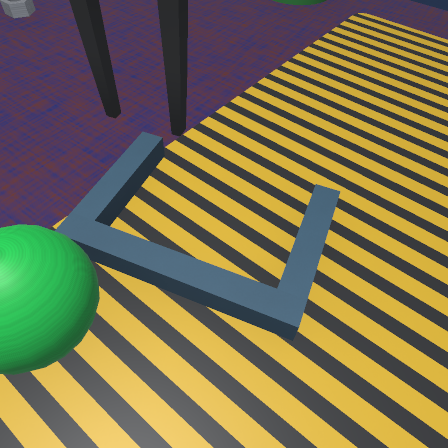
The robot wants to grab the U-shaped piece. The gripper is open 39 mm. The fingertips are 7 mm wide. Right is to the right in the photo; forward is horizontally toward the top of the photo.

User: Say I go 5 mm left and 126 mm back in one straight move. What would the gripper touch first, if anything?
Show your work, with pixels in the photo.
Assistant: Path of the gripper's tip: (145, 123) to (95, 312)
Height above the table: 31 mm to 31 mm
After 96 mm, a finger hits the ball at (70, 242).
Answer: The ball
